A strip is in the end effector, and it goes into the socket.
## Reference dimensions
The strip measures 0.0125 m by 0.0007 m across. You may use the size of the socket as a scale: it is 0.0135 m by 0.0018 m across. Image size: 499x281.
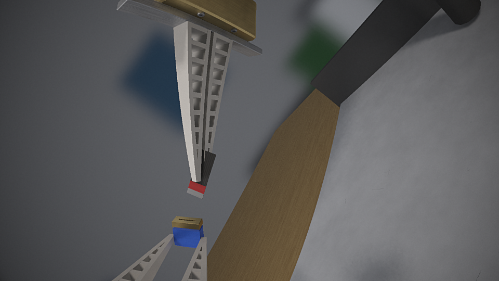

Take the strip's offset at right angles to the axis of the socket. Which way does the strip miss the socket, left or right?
right
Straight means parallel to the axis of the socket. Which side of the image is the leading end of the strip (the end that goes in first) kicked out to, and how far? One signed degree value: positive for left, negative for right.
18°
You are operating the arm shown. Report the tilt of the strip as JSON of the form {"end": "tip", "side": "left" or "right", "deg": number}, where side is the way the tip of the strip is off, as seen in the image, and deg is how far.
{"end": "tip", "side": "left", "deg": 18}
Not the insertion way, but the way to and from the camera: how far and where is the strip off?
9 mm too close to the camera
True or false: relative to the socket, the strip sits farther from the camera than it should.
False
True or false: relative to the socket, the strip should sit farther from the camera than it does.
True
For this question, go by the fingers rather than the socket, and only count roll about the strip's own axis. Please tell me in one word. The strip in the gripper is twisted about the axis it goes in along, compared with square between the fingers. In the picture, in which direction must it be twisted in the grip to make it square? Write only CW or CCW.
CW
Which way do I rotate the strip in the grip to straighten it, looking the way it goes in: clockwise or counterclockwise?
clockwise
